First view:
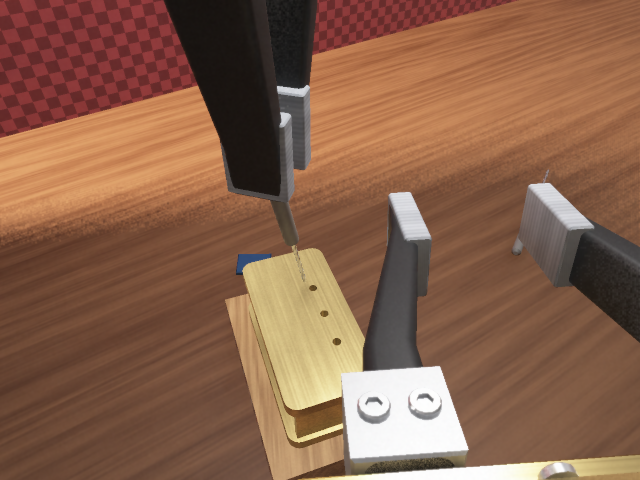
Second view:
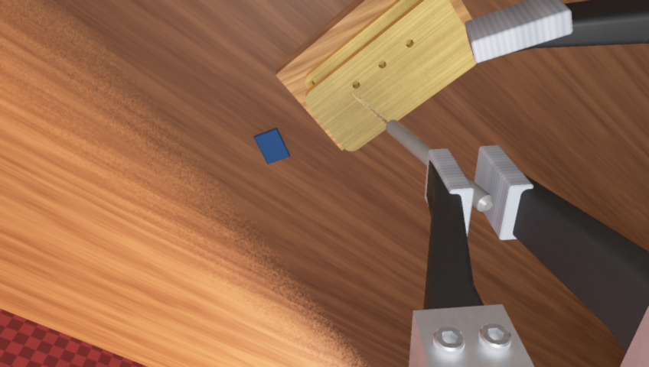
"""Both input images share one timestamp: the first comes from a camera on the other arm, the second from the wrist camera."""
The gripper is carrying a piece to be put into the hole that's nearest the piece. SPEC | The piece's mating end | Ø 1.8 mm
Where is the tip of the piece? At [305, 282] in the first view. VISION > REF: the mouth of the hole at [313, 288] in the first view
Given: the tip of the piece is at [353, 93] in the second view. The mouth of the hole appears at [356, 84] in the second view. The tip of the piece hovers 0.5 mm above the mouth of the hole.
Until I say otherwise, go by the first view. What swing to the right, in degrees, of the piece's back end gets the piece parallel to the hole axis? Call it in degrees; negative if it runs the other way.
7
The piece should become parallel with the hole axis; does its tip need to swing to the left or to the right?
Left
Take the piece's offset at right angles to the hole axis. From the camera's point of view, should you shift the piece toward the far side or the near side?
The near side
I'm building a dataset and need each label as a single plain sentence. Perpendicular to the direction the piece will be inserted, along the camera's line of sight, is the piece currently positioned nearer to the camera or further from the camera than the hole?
It is positioned further from the camera.
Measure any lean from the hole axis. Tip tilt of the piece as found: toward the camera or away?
As found, the tip is tilted 16° away from the camera.
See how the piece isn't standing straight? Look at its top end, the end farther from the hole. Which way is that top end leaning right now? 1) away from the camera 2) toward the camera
2
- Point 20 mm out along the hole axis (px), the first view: [312, 258]
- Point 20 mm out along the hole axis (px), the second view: [360, 99]
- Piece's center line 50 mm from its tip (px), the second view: [402, 134]
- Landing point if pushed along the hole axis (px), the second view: [352, 93]
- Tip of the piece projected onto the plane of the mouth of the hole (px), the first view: [305, 283]
